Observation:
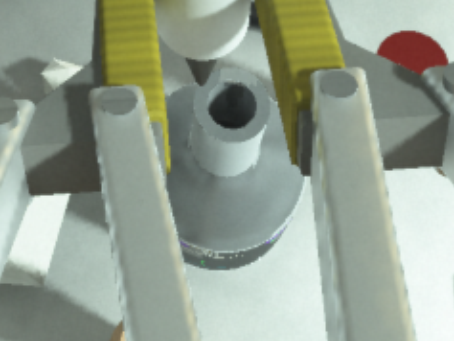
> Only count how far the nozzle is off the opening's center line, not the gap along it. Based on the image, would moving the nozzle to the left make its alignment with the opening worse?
Yes
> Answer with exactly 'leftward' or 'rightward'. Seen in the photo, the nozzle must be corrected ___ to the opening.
rightward
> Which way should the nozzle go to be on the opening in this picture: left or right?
right
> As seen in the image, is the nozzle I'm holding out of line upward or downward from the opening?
downward
